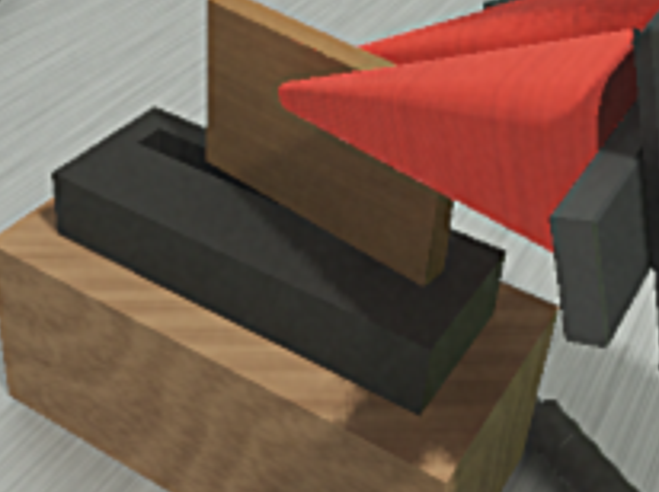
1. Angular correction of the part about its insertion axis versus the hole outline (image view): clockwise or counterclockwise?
counterclockwise
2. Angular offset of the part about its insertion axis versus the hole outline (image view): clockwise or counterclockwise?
clockwise
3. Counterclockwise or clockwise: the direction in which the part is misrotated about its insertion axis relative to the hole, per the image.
clockwise
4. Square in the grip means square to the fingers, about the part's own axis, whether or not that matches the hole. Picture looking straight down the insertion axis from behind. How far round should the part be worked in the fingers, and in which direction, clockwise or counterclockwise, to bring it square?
9° counterclockwise
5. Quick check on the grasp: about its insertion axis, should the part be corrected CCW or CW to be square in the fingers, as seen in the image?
CCW
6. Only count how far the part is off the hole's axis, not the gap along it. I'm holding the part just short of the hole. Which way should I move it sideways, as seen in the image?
Left.
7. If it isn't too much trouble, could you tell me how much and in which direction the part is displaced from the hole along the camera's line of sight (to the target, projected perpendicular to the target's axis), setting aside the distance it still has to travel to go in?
10 mm toward the camera
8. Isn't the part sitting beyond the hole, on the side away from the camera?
No
